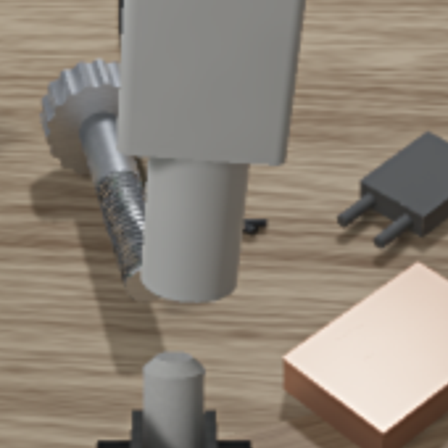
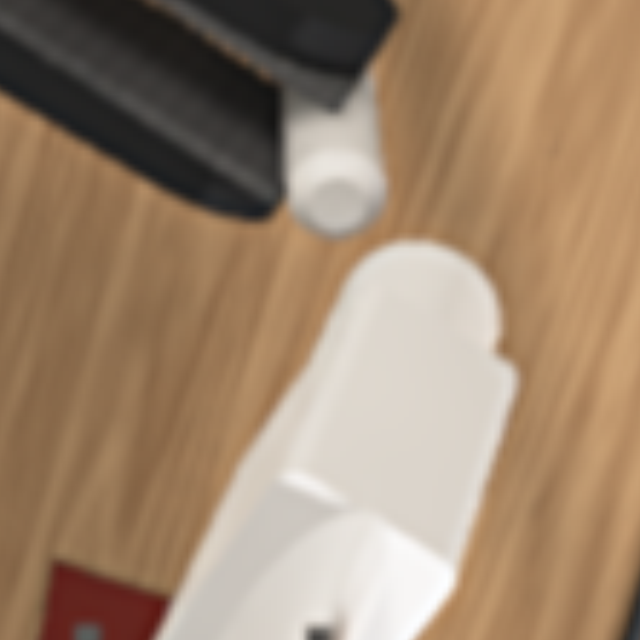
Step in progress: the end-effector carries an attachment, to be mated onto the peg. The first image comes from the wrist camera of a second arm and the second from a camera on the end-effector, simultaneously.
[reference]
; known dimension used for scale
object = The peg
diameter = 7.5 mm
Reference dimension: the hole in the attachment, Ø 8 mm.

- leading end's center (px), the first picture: x=189, y=281
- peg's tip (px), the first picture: x=174, y=356
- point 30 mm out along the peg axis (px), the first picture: x=174, y=101
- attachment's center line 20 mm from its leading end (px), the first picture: x=202, y=127
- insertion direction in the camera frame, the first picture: [0.00, 0.93, 0.37]
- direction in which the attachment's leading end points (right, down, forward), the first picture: [-0.07, 0.82, 0.57]
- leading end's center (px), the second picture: x=420, y=314
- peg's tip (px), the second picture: x=337, y=204
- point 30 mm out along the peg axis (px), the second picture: x=354, y=405
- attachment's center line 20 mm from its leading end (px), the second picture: x=370, y=437
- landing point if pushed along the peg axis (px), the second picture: x=414, y=268
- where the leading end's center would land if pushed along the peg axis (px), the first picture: x=188, y=338

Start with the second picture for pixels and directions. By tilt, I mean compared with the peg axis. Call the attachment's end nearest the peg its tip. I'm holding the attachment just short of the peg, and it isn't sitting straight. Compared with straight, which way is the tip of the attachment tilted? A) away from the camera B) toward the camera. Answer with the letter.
A

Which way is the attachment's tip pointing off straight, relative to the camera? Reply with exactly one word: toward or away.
away

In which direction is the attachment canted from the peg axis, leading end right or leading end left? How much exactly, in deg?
13 degrees right

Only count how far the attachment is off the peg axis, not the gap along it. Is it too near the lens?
No

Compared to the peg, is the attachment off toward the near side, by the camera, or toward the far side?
Toward the far side, 6.2 mm.

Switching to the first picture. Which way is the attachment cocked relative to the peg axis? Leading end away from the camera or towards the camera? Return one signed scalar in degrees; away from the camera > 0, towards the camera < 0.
+13

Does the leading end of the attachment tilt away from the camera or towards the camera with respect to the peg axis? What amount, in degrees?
13 degrees away
